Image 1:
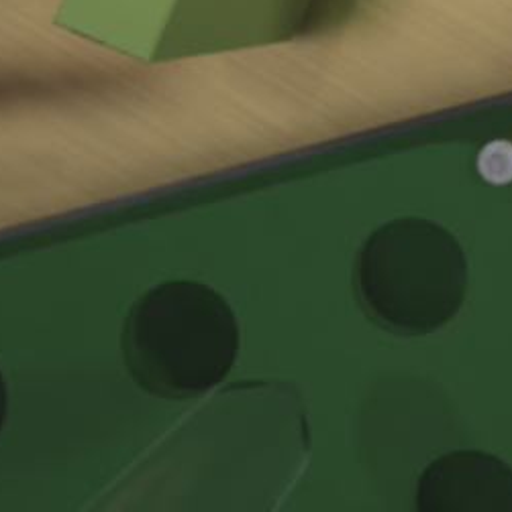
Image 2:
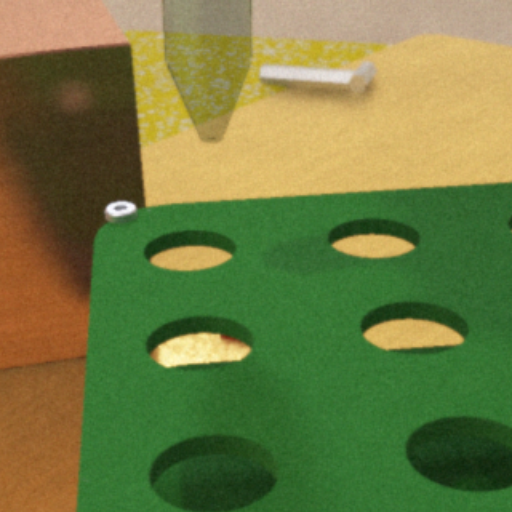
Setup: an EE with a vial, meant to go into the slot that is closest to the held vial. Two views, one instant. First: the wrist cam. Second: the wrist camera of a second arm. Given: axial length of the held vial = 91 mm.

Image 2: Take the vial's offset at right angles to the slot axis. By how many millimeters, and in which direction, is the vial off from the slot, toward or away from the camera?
8.5 mm toward the camera

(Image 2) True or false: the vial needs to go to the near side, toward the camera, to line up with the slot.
False

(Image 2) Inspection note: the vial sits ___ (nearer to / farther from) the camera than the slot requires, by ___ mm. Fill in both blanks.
Nearer to, 8.5 mm

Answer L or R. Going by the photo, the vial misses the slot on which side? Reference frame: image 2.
R

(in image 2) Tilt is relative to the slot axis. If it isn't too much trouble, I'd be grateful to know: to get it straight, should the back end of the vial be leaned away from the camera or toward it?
Toward
